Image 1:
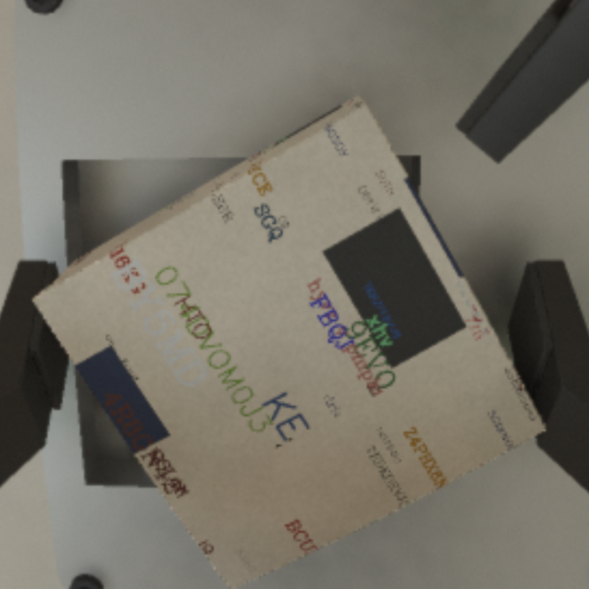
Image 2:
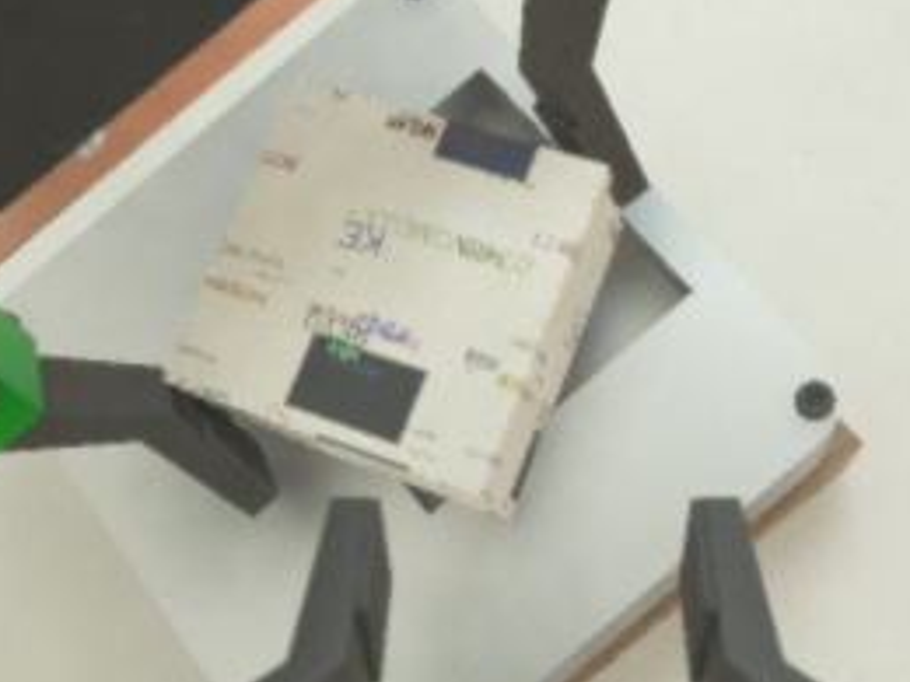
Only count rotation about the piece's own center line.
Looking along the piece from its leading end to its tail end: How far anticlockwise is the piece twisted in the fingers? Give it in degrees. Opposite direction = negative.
-30
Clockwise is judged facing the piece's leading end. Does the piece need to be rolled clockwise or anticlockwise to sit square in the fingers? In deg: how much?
30° anticlockwise
